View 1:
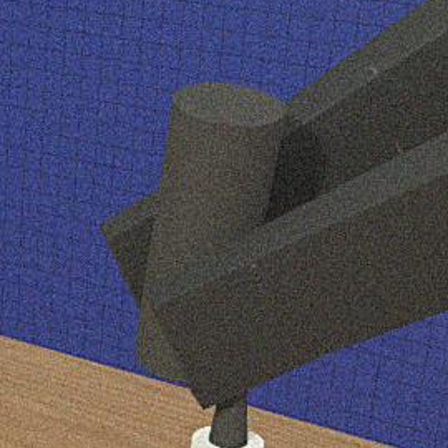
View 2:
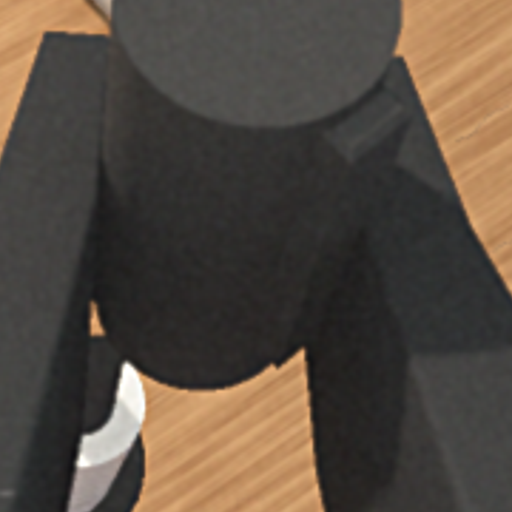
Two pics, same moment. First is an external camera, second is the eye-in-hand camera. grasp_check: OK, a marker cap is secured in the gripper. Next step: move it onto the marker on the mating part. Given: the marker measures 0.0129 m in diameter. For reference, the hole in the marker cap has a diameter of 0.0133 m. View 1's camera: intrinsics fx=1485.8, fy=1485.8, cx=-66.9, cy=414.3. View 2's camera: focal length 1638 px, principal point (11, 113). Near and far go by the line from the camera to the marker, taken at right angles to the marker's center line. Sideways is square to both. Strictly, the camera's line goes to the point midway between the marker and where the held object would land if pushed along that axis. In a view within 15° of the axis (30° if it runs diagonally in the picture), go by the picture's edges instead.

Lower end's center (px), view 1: (184, 357)
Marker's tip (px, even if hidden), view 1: (234, 380)
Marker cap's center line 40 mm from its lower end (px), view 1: (224, 128)
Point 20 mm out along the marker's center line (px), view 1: (247, 261)
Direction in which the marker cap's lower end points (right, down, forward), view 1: [-0.06, 0.83, 0.56]
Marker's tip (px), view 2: (101, 356)
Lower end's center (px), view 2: (196, 294)
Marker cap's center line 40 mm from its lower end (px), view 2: (249, 35)
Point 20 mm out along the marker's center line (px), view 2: (155, 257)
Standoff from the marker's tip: 1 mm
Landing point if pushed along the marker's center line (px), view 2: (192, 300)
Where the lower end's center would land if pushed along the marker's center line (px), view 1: (183, 365)

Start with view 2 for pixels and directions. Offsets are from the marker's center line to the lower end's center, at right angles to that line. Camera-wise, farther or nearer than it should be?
Farther

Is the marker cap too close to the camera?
No.

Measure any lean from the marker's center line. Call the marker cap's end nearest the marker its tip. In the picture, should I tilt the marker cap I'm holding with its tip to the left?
Yes

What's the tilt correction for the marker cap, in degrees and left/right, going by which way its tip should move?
8° left

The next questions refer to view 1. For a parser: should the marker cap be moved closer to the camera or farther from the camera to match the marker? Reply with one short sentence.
It should be moved closer to the camera.

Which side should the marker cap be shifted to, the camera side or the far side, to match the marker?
The camera side, 4 mm.
